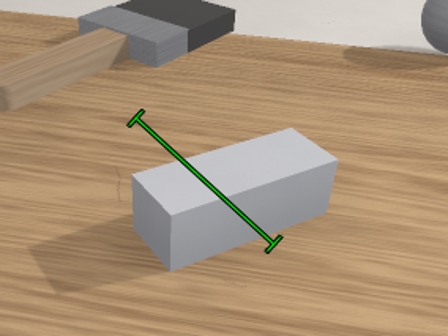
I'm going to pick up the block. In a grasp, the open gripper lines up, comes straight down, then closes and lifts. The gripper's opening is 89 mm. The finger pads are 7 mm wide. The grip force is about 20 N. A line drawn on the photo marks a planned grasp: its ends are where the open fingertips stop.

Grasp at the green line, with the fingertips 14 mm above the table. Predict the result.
It's held firmly, and lifts cleanly.
